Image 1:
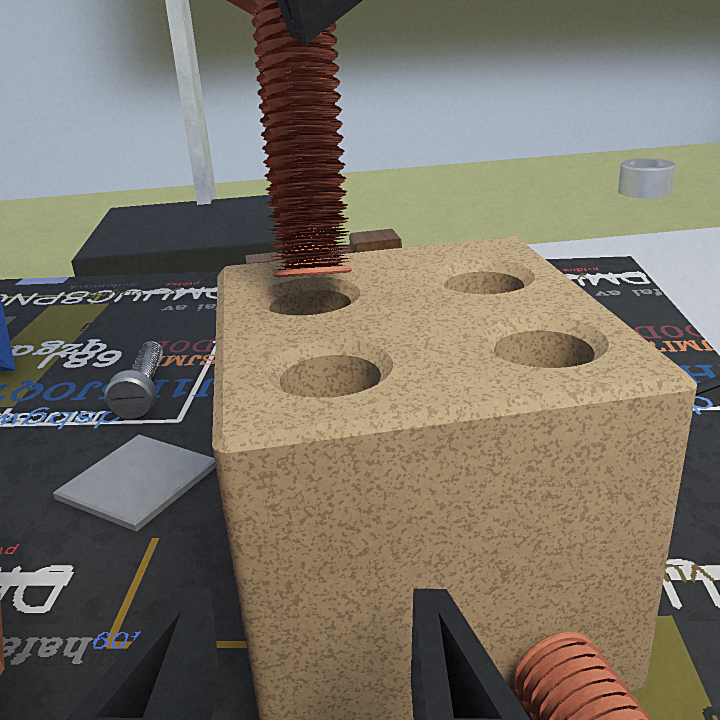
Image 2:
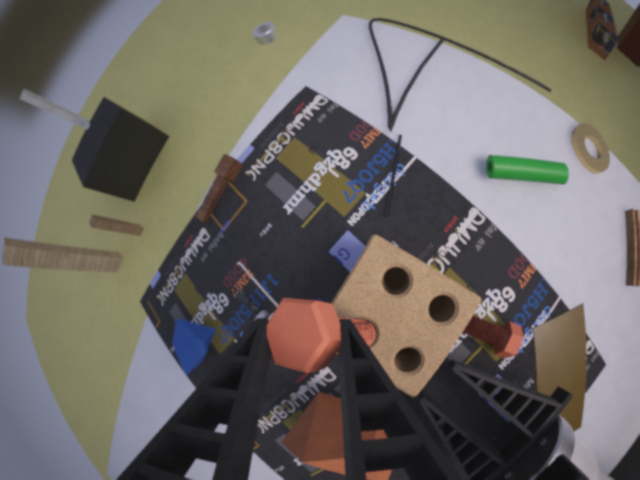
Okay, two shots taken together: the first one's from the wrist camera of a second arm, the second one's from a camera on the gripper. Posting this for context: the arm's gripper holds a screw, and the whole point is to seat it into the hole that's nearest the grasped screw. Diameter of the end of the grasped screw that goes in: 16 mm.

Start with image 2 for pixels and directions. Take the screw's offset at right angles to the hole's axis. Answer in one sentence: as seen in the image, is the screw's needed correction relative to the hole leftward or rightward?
Its needed correction is leftward.
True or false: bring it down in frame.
True
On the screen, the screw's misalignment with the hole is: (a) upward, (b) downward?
(a) upward
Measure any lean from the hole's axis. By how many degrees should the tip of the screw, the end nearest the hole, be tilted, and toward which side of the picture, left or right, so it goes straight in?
15° to the left
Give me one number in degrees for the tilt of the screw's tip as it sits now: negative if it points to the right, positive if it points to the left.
-15°
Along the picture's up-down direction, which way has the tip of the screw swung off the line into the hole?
Downward
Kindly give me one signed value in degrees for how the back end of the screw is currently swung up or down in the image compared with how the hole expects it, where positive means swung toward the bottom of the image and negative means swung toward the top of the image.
-12°
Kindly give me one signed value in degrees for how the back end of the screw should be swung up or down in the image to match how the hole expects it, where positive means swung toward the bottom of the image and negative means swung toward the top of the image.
+12°
